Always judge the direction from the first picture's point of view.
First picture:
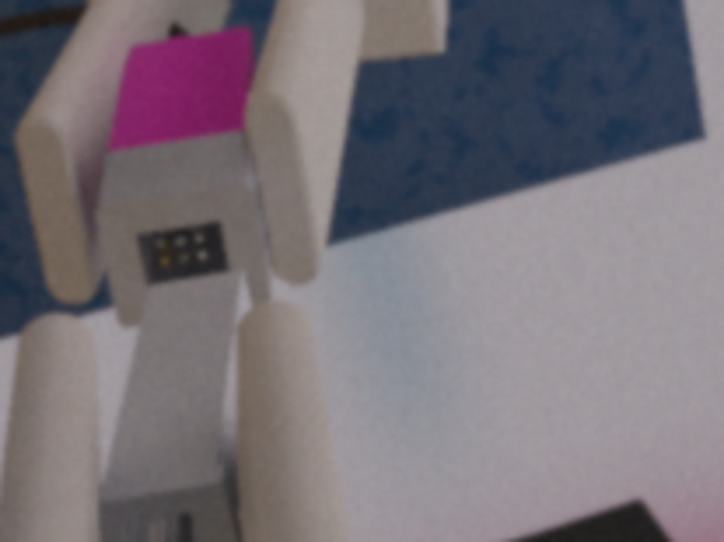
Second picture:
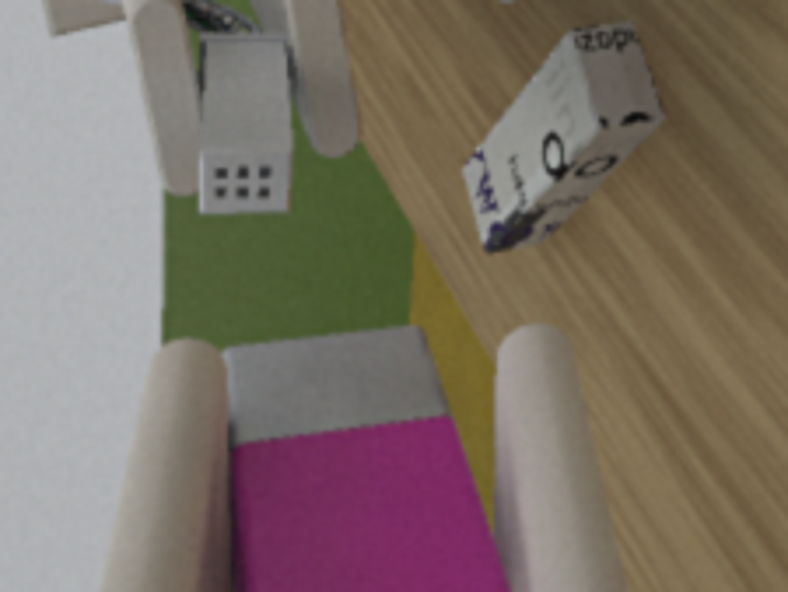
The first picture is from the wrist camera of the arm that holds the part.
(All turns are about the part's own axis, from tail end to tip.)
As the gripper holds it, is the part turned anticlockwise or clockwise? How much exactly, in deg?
Anticlockwise, 12°
